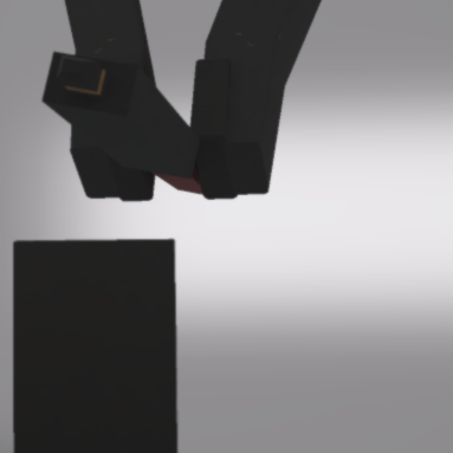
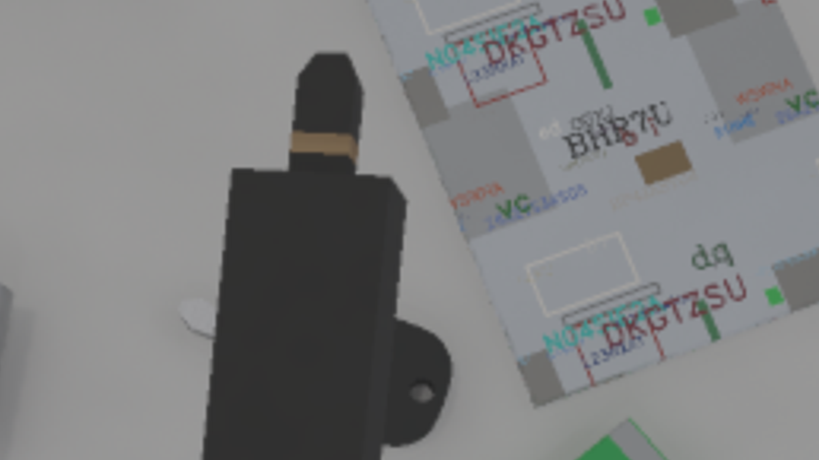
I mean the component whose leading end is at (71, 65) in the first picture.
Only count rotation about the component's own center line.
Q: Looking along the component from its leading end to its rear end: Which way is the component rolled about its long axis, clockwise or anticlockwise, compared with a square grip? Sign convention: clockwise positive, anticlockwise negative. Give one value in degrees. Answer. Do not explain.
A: 12
